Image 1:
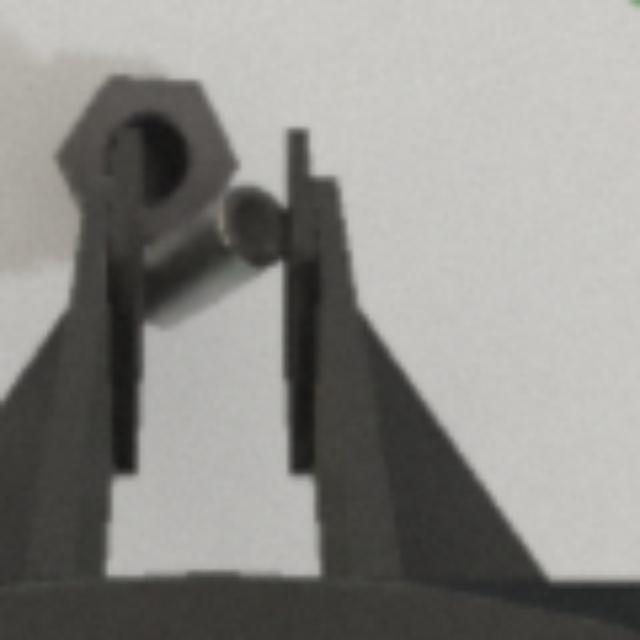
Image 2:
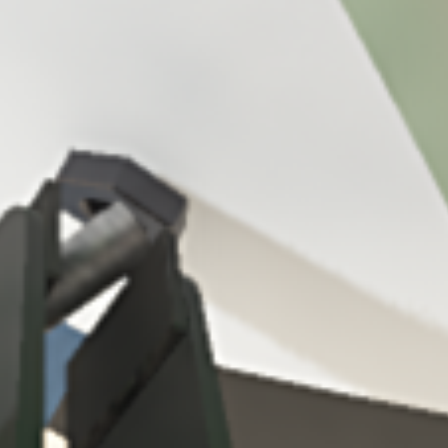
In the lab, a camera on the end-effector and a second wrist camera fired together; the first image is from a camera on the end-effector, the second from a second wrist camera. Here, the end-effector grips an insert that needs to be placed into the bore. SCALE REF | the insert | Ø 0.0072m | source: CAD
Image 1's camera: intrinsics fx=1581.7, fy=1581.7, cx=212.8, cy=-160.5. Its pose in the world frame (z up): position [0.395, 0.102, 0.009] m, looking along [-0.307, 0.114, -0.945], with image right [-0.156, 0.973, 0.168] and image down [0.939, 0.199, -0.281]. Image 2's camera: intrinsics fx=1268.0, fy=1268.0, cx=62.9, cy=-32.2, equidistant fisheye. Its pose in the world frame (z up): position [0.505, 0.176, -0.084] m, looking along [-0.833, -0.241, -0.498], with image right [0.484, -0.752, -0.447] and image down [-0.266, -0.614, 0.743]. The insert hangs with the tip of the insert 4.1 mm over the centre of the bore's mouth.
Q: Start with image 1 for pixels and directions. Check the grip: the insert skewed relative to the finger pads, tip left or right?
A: left
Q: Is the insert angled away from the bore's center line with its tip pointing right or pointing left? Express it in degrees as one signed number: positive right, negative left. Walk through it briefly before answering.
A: Tip at (159, 289)
10 mm back along its center line: (219, 248)
If it were straight, that would be at (175, 287)
The difference has a component of 46.1 px right
At about 11.98 px/mm, that's 46.1 / 11.98 = 3.8 mm
Its back end leans asin(3.8 / 10) = 22° that way, so its tip points left
Final answer: -22
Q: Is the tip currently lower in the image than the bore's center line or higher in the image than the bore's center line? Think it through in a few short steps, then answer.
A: Tip at (159, 289), bore at (150, 158)
Gap along the axis ≈ 4.1 mm
Pushed straight in, it lands at (152, 289)
Its miss has a component of 131.3 px toward the bottom of the picture
Scale that way ≈ 11.29 px/mm
Offset = 131.3 / 11.29 = 11.6 mm
Final answer: lower
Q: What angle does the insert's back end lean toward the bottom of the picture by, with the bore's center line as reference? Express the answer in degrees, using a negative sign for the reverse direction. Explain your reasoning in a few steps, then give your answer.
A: Tip at (159, 289)
10 mm back along its center line: (219, 248)
If it were straight, that would be at (175, 287)
The difference has a component of 39.2 px toward the top of the picture
At about 12.56 px/mm, that's 39.2 / 12.56 = 3.1 mm
Its back end leans asin(3.1 / 10) = 18° that way, so its tip points toward the bottom of the picture
Final answer: -18
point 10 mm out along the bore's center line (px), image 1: (165, 147)
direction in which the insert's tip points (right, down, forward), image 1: [-0.53, 0.52, 0.67]
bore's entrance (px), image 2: (113, 219)
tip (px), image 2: (136, 229)
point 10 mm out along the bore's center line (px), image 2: (75, 291)
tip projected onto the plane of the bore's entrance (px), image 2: (152, 197)
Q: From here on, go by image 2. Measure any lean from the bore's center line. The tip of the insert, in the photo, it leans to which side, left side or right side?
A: right
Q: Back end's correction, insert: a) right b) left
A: a
